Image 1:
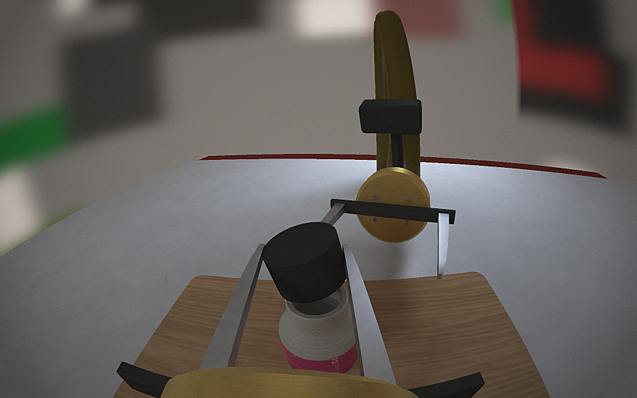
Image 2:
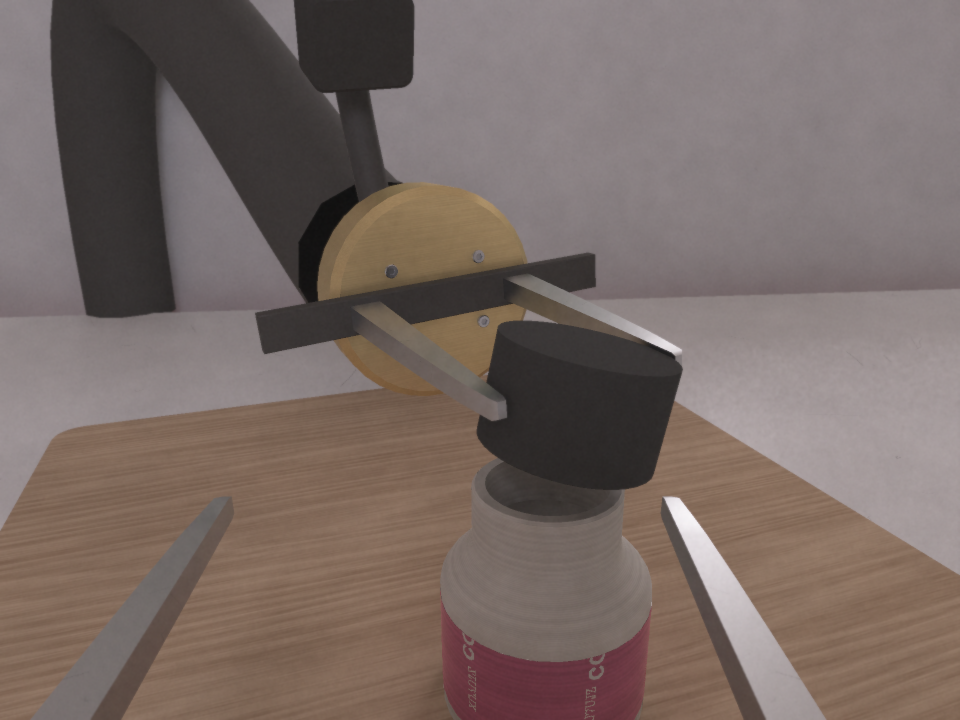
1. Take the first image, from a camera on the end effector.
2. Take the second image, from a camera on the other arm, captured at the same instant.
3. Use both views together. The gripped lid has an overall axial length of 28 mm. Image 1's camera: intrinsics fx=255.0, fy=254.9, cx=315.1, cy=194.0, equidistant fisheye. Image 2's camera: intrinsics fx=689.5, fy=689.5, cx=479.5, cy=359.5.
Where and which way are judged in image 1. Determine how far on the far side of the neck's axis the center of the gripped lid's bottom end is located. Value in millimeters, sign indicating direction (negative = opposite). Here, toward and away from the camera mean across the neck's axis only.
5

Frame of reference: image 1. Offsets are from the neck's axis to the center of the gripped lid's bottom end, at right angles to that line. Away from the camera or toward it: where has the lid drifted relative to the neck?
Away from it

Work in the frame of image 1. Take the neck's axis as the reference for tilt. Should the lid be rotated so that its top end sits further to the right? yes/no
yes

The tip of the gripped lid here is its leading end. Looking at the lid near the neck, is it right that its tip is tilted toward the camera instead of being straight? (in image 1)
Yes

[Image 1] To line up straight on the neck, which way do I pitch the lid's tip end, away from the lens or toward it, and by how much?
Away from the lens, 2°

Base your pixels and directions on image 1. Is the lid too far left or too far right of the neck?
left

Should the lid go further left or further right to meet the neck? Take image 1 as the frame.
right

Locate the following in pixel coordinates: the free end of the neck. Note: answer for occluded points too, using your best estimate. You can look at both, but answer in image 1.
(316, 296)

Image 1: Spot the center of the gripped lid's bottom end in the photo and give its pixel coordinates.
(312, 277)

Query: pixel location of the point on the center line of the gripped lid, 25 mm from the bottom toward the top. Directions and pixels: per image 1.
(300, 245)

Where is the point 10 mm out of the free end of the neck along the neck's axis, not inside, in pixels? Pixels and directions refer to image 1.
(315, 284)

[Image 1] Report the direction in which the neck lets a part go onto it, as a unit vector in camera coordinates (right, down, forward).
[0.07, 0.93, 0.36]

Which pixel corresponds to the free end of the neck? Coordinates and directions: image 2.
(547, 482)

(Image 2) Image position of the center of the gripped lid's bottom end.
(564, 448)

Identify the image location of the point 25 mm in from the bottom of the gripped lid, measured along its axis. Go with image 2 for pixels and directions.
(586, 355)

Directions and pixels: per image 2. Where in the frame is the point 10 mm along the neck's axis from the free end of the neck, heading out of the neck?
(548, 448)

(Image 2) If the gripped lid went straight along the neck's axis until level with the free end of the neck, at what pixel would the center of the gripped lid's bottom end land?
(562, 490)

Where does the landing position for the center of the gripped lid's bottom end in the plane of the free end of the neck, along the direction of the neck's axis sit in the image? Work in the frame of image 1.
(313, 291)

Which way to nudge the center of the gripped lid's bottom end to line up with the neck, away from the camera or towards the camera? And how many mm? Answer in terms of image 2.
away, 4 mm

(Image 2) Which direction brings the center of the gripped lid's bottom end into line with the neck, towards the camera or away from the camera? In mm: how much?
away, 4 mm
